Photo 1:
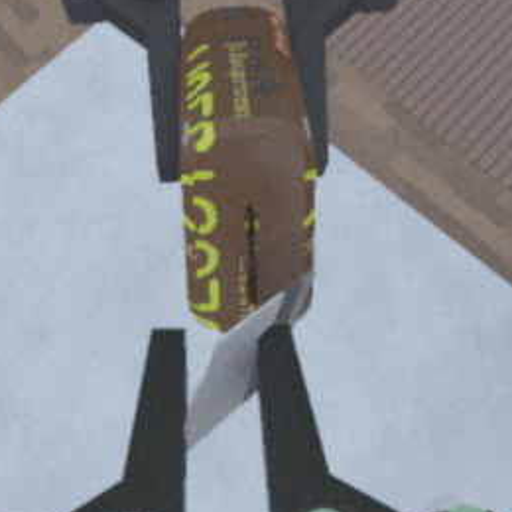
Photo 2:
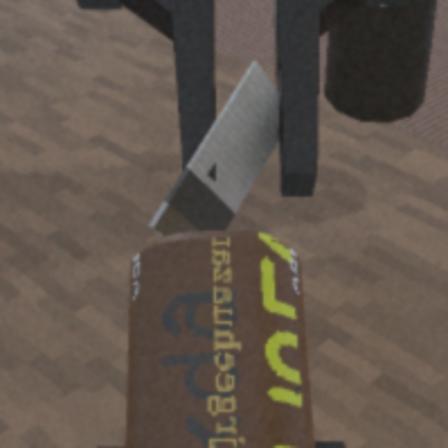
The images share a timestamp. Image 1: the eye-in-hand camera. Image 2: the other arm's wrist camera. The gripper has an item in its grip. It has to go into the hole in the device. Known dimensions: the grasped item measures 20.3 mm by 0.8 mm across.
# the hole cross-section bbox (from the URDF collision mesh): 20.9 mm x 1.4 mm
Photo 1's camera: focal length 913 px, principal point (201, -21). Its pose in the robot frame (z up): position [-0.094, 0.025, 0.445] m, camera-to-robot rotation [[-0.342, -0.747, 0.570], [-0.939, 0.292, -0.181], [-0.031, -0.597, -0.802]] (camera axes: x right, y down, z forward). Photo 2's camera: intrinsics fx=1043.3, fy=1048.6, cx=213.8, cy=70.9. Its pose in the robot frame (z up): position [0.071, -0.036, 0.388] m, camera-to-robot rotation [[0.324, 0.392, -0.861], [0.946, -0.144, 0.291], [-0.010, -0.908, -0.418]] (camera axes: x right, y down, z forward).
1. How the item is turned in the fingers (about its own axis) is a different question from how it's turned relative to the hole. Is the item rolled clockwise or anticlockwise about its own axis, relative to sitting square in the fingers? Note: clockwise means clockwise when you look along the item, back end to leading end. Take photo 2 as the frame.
Clockwise
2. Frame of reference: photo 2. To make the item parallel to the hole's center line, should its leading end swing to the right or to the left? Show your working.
Leading end at (177, 247)
20 mm back along its center line: (245, 137)
If it were straight, that would be at (177, 135)
The difference has a component of 67.8 px to the right
At about 6.25 px/mm, that's 67.8 / 6.25 = 10.8 mm
Its back end leans asin(10.8 / 20) = 33° that way, so its leading end points to the left
So: Right
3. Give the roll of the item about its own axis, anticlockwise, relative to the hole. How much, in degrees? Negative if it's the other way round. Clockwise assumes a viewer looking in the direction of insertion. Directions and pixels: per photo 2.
-17
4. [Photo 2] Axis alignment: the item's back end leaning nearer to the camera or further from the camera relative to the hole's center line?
Nearer
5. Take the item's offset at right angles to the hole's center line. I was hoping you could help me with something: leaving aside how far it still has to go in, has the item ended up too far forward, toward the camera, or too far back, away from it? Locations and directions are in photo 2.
back
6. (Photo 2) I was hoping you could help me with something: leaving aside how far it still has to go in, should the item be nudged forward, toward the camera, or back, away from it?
forward
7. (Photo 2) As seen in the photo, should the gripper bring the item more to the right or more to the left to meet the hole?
It should bring it more to the right.
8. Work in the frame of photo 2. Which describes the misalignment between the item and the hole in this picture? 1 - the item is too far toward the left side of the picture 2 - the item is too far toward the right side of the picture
1
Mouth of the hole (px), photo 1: (252, 257)
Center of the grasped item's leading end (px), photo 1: (292, 323)
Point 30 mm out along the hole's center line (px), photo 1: (267, 407)
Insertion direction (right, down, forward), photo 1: [-0.02, -0.41, 0.91]
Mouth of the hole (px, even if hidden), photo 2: (214, 310)
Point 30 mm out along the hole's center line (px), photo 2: (210, 133)
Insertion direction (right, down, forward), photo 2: [0.02, 0.81, -0.59]
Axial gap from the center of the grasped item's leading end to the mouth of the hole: 11.8 mm
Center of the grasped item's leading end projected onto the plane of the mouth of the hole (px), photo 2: (177, 321)
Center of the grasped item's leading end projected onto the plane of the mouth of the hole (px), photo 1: (284, 271)
